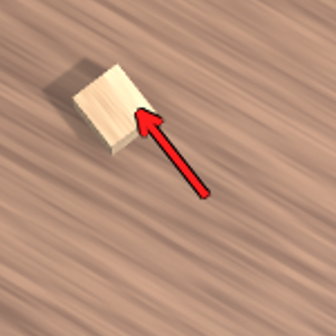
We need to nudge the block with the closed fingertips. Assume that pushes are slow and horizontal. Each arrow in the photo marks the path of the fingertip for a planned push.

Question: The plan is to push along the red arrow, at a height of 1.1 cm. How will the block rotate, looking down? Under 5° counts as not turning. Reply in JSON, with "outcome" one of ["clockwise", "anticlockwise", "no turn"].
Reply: {"outcome": "anticlockwise"}
